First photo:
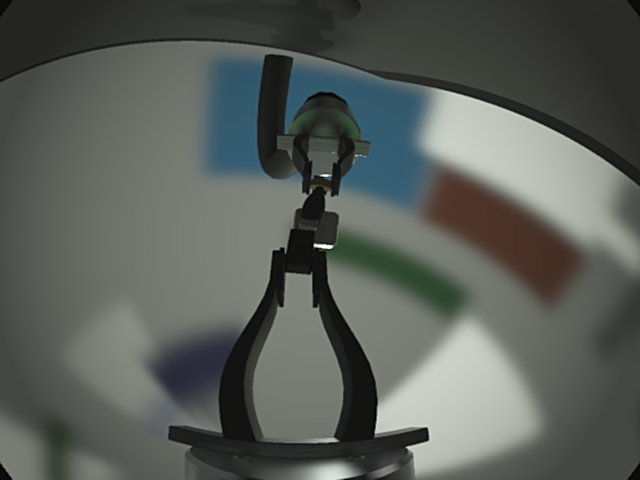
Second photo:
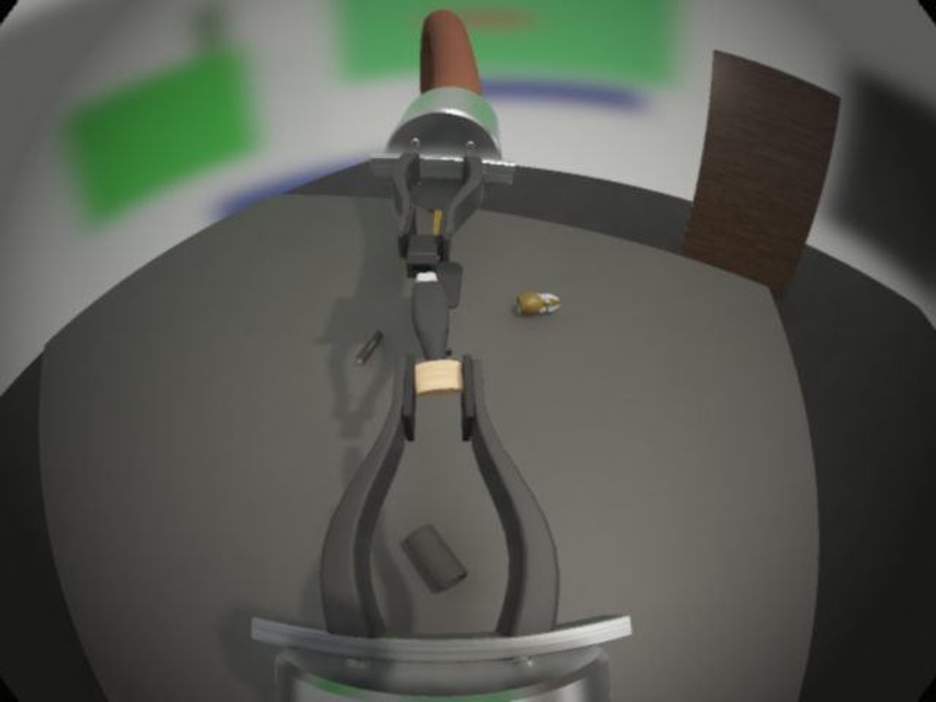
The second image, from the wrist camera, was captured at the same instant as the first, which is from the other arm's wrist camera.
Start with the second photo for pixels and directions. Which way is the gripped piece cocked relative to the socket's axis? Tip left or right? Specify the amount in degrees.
7 degrees left
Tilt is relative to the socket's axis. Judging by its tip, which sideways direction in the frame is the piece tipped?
Left
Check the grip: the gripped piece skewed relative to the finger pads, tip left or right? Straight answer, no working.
Left
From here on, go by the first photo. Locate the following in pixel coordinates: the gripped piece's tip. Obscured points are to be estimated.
(307, 229)
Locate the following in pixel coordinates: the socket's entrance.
(302, 235)
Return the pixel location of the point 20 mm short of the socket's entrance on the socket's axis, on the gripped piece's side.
(305, 212)
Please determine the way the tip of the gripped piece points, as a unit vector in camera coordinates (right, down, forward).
[-0.15, 0.67, -0.73]
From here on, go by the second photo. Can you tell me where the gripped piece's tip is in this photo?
(426, 278)
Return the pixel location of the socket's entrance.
(421, 270)
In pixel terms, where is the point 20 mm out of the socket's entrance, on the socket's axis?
(418, 302)
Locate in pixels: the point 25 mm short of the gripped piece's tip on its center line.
(431, 321)
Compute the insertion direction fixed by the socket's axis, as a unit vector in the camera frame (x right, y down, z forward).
[-0.04, -0.77, 0.63]
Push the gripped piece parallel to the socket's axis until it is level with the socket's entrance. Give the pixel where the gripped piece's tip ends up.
(426, 270)
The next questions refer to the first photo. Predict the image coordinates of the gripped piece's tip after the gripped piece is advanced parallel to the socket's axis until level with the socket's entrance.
(306, 236)
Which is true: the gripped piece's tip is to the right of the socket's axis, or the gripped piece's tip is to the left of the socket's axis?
Right
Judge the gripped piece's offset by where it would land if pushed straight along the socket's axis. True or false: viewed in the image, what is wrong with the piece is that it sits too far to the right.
True
